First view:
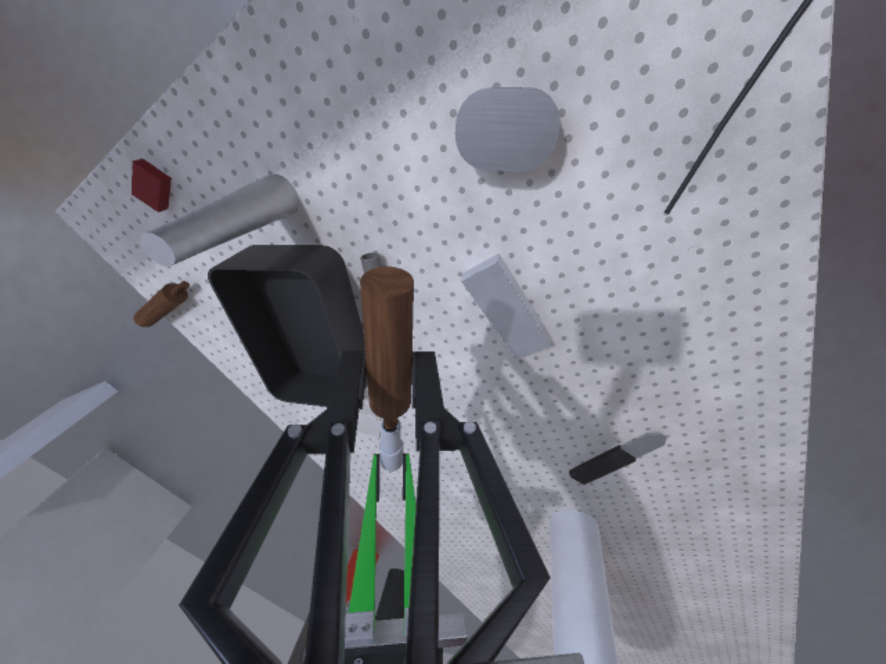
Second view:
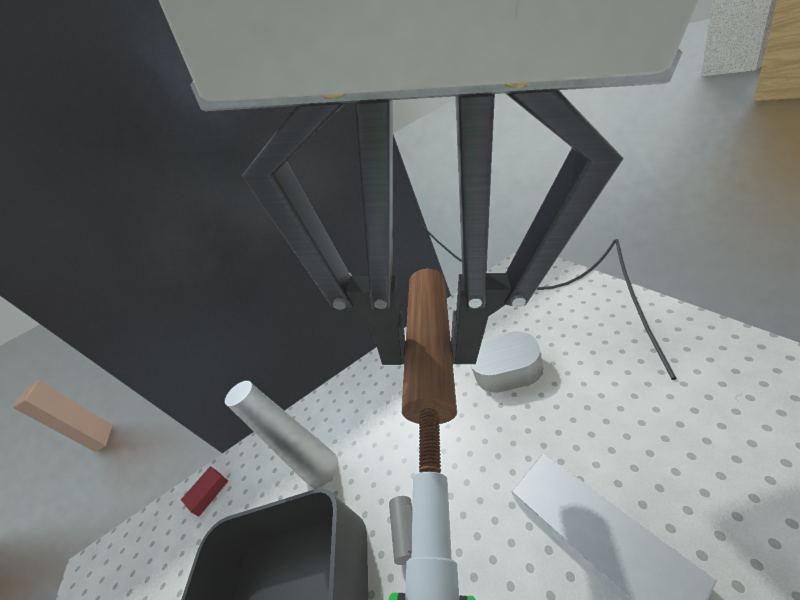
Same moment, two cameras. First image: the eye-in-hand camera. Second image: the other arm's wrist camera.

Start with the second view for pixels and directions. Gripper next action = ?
It's lined up and straight, so push it straight in.
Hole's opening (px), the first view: x=390, y=424
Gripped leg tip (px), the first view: x=390, y=423
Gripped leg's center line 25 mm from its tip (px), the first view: x=390, y=397
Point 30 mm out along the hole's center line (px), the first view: x=389, y=393
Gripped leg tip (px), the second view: x=430, y=471
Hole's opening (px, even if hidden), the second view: x=430, y=477
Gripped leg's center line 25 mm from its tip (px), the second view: x=429, y=404
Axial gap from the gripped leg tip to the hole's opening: 2 mm
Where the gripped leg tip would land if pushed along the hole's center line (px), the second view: x=430, y=477
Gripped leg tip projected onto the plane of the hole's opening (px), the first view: x=390, y=424
